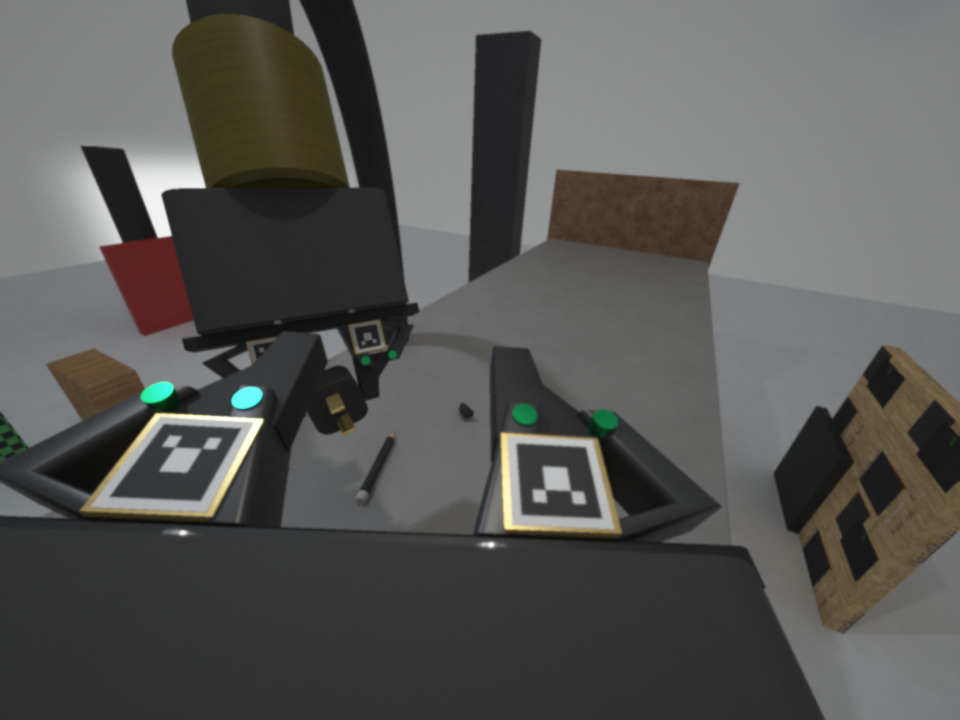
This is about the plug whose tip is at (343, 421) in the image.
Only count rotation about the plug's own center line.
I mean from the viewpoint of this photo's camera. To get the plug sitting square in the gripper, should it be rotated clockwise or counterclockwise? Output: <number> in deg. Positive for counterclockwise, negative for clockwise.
-13
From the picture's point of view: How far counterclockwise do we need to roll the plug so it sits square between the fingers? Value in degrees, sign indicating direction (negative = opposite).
-13
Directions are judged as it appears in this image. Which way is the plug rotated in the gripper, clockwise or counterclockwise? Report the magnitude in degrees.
counterclockwise, 13 deg
